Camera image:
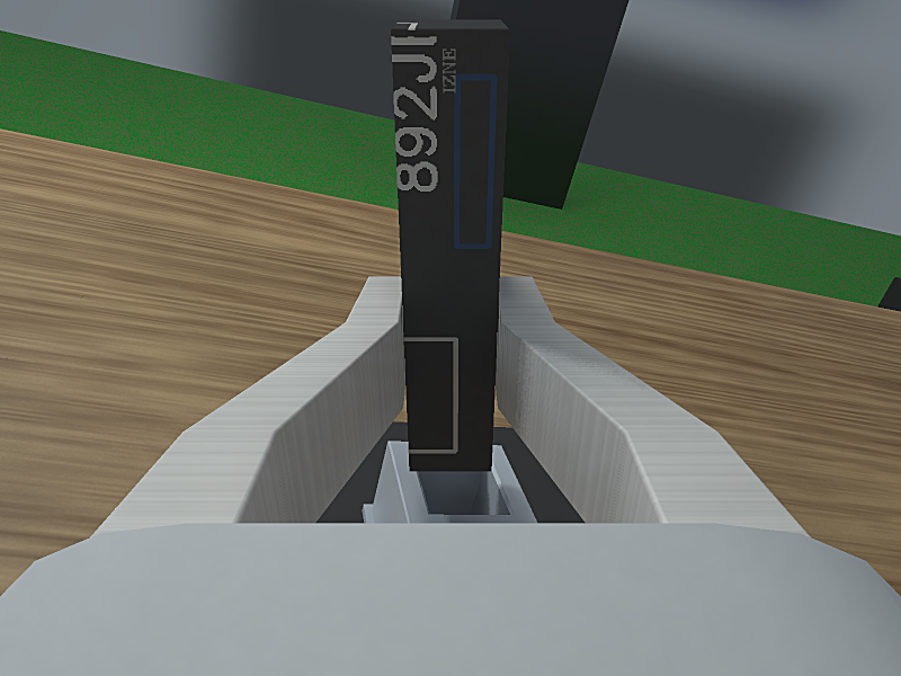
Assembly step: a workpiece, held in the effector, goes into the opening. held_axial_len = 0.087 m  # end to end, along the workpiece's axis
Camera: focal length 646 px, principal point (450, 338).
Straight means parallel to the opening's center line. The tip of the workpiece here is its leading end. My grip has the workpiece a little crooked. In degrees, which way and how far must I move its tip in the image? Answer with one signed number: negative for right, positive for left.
12°
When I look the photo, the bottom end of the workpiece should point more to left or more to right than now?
left
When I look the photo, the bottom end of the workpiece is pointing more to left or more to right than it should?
right
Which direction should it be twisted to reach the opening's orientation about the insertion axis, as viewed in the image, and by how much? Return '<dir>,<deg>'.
counterclockwise,13
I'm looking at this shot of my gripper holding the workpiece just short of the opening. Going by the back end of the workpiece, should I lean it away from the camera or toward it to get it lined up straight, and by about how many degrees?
Away from the camera, 6°
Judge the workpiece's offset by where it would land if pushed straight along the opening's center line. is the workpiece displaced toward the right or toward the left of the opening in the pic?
toward the left
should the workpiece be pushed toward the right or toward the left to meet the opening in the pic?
toward the right
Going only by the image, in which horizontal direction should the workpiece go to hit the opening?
Rightward
